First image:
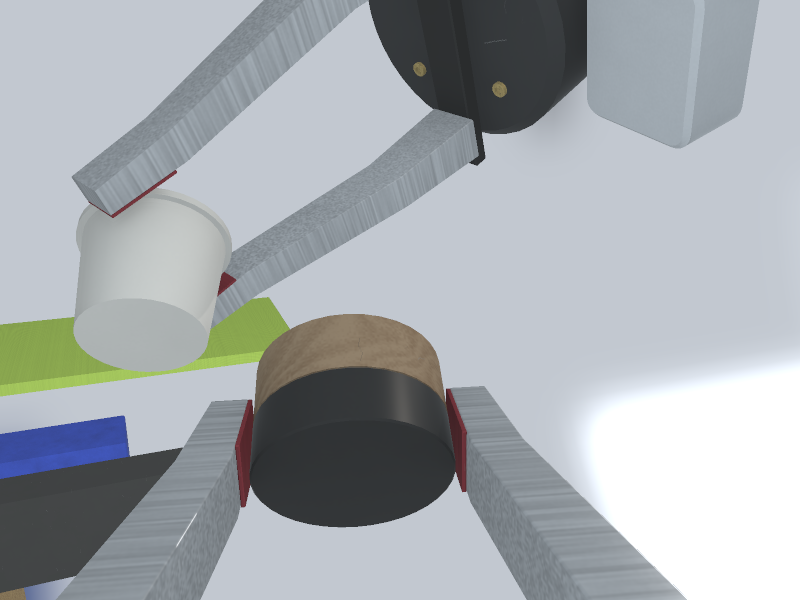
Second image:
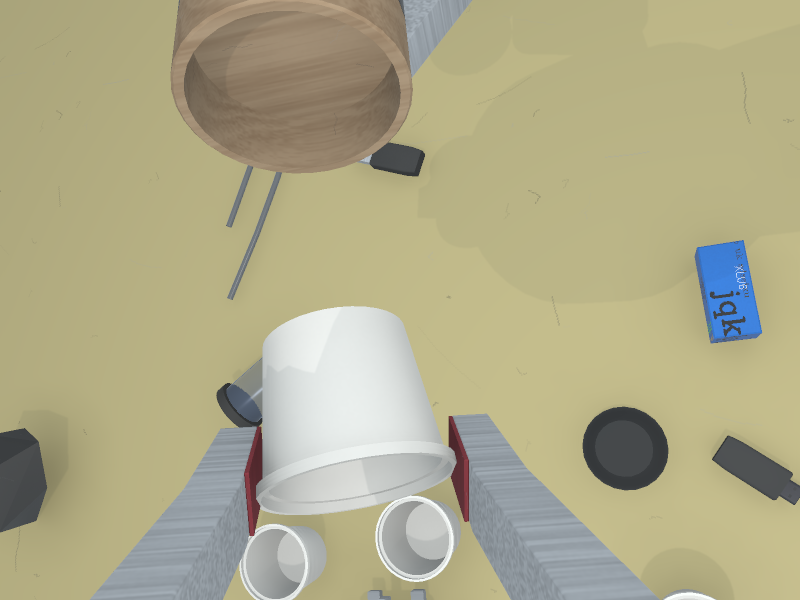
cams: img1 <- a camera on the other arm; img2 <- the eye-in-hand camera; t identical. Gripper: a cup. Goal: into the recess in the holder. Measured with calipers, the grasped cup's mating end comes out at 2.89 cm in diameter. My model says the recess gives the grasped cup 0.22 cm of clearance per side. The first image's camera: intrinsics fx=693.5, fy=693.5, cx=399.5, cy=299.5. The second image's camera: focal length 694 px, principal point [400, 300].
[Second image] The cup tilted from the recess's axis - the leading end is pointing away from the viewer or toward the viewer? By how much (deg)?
1° away

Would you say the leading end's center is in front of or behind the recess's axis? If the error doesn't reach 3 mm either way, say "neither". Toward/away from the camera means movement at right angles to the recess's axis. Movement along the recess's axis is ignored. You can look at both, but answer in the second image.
Behind

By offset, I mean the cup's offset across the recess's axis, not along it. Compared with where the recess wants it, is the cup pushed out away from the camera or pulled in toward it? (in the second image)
Pushed out

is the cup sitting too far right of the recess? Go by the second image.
yes
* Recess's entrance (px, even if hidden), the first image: [349, 375]
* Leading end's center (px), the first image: [142, 337]
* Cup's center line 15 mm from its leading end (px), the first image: [150, 286]
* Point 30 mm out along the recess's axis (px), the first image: [344, 275]
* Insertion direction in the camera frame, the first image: [0.09, 0.71, -0.70]
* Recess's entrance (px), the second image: [294, 99]
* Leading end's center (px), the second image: [334, 341]
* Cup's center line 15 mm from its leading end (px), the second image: [346, 410]
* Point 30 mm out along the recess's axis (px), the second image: [294, 263]
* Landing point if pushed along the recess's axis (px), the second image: [332, 256]
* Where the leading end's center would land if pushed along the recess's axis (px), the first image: [125, 410]

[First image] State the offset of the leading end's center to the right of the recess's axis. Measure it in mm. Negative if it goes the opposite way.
-44.2

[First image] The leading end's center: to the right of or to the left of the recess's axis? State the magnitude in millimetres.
44.2 mm left
